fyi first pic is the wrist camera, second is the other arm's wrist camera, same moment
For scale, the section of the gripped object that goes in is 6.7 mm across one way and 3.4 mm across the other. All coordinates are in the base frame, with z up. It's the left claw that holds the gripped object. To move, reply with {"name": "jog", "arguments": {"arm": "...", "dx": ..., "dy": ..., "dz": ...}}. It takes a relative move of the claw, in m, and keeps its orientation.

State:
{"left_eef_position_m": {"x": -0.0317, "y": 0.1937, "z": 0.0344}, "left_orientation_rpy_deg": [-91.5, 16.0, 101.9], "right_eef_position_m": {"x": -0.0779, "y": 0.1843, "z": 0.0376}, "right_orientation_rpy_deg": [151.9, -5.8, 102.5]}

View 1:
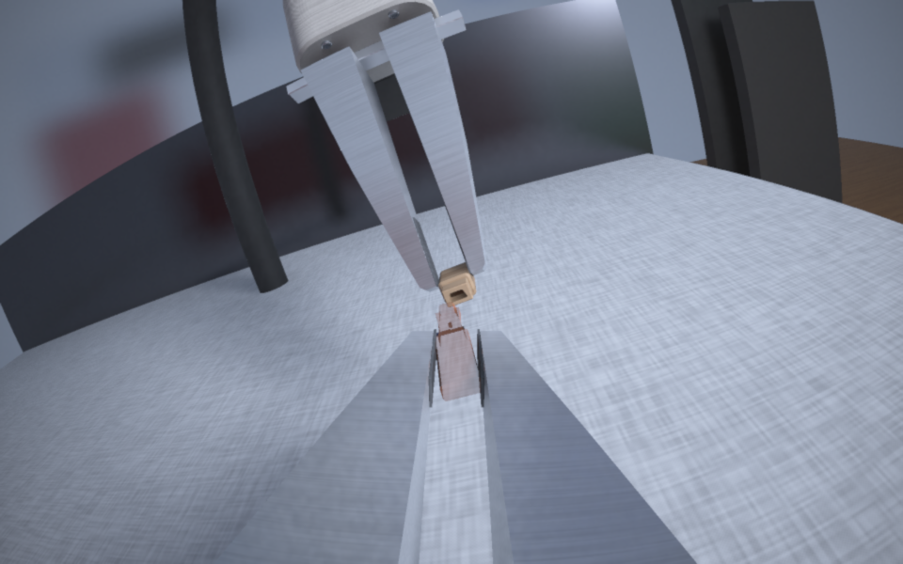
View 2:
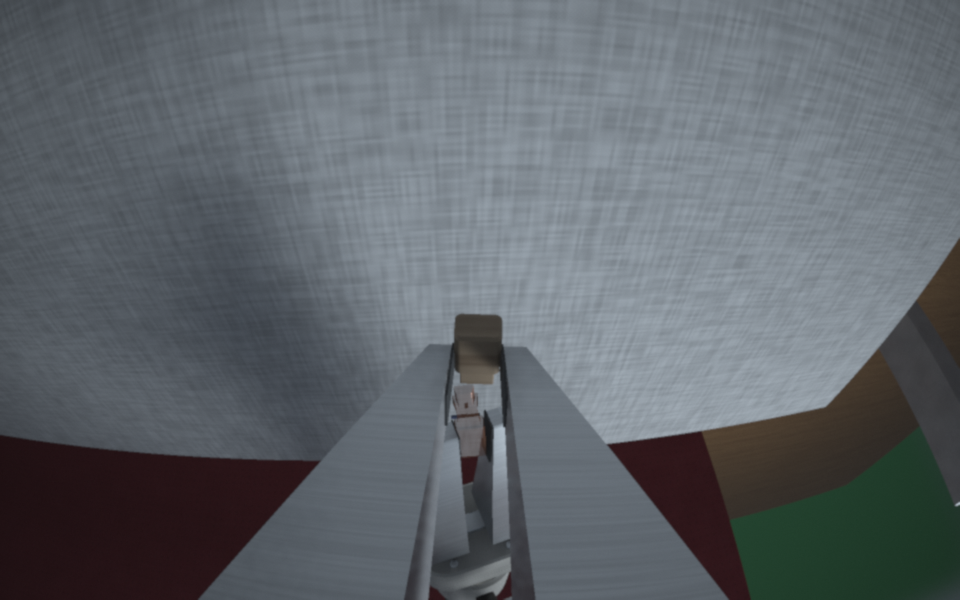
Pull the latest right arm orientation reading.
[151.9, -5.8, 102.5]
